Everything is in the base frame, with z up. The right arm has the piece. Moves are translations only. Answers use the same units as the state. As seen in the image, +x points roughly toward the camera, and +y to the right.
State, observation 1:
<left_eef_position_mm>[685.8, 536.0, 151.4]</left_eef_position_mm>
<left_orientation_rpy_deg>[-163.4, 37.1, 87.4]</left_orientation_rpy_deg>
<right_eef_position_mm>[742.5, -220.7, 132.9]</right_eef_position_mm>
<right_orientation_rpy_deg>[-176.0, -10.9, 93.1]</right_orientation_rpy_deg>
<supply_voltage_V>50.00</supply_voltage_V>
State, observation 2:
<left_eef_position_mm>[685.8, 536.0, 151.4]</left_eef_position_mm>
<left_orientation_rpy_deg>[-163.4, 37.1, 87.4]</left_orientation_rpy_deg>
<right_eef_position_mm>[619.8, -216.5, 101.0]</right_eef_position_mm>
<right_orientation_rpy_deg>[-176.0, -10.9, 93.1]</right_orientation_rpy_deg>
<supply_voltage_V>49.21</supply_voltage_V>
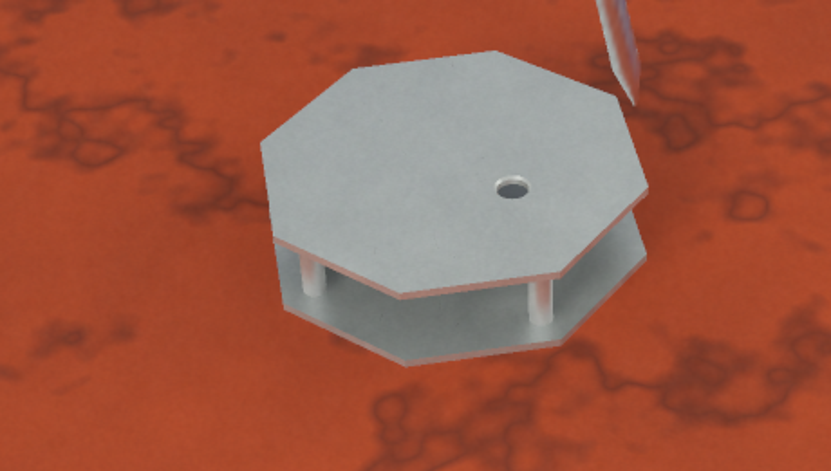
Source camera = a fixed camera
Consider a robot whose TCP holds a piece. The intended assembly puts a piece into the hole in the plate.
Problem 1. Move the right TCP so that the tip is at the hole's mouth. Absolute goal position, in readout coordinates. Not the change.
[611.8, -240.5, 77.3]

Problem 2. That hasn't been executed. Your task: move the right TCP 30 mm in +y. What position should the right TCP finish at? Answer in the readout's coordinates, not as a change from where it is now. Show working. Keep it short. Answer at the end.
Now at [619.8, -216.5, 101.0]
Move by [0.0, 30.0, 0.0]
x: 619.8 + 0.0 = 619.8
y: -216.5 + 30.0 = -186.5
z: 101.0 + 0.0 = 101.0
Answer: [619.8, -186.5, 101.0]

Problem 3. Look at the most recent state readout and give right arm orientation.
[-176.0, -10.9, 93.1]
